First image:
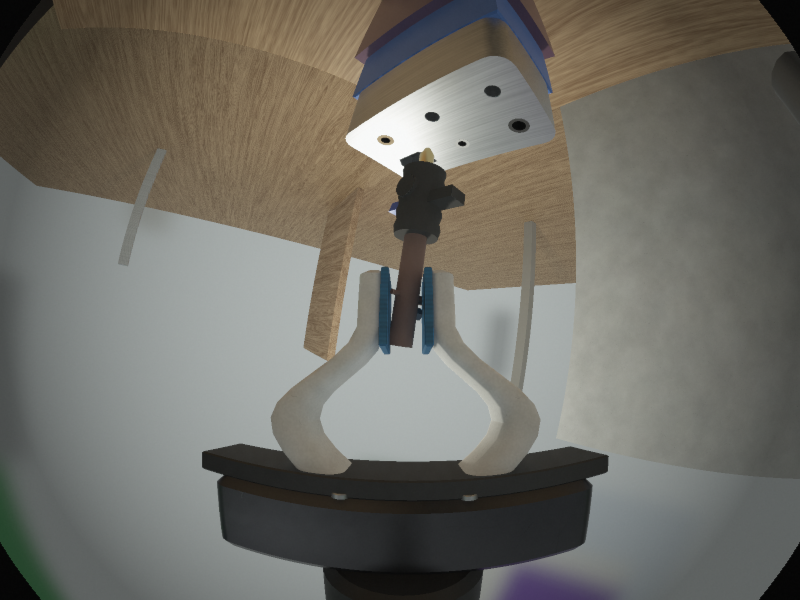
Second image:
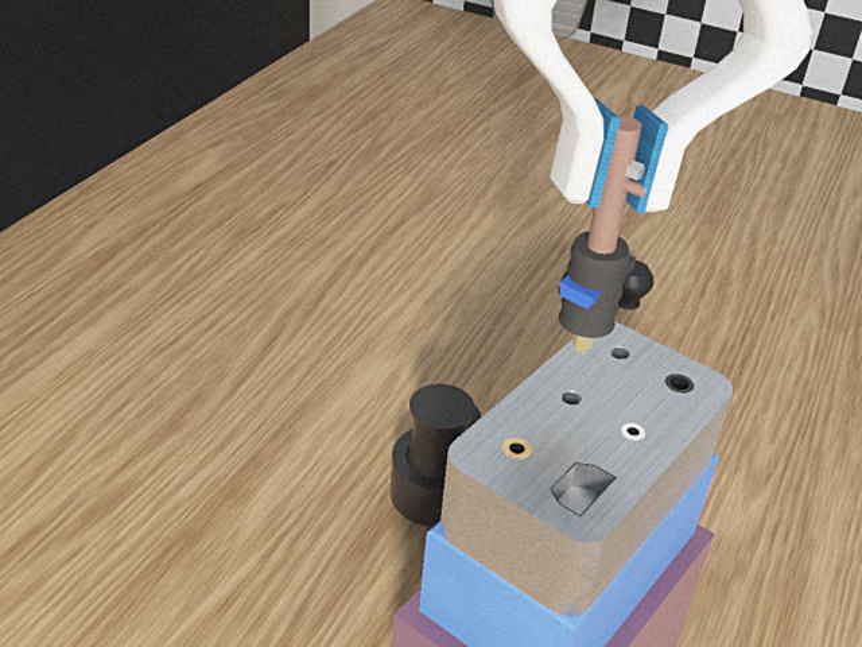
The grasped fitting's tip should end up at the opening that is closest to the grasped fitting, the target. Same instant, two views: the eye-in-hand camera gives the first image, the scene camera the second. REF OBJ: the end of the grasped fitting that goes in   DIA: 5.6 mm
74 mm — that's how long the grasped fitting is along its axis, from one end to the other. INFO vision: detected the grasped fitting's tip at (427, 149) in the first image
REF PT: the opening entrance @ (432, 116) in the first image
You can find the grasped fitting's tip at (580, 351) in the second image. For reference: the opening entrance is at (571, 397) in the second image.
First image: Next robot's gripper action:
It's lined up and straight, so slide it straight in.
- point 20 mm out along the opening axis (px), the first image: (427, 153)
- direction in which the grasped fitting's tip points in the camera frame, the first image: [0.15, -0.98, 0.12]
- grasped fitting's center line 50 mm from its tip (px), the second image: (609, 205)
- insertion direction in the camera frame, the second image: [-0.07, 0.79, 0.61]
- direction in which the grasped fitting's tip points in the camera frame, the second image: [-0.07, 0.79, 0.61]
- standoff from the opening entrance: 18.1 mm
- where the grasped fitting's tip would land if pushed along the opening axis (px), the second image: (571, 397)
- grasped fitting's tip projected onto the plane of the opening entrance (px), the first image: (432, 116)
